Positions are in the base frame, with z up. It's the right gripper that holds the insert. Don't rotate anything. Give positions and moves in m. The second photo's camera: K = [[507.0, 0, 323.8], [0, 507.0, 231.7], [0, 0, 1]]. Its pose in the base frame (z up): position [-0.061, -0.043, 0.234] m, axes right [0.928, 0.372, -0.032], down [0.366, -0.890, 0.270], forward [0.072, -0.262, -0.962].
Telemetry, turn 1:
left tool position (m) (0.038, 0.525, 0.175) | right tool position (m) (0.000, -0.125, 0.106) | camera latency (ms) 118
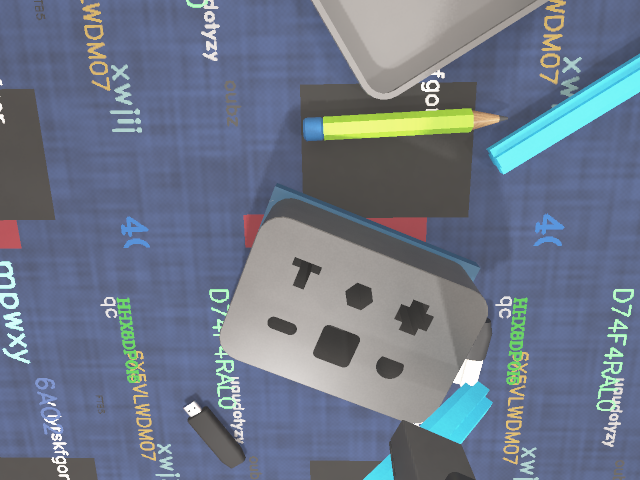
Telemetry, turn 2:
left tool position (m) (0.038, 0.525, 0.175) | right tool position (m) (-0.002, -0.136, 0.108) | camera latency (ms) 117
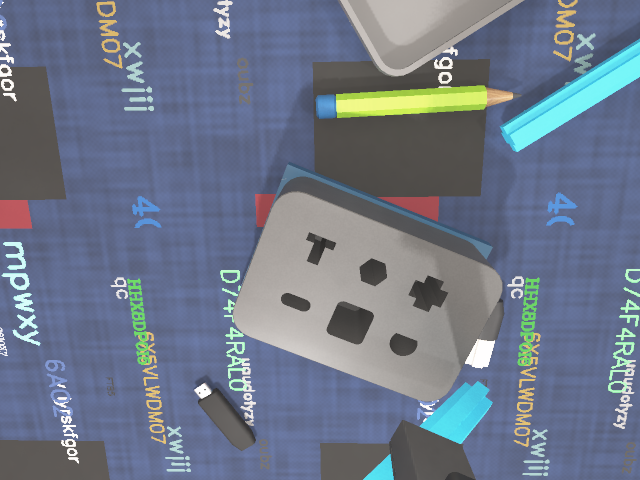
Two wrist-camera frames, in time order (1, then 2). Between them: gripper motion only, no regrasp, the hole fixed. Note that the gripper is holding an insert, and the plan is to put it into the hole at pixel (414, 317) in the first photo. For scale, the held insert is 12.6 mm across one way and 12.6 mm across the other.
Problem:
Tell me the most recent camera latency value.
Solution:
117 ms
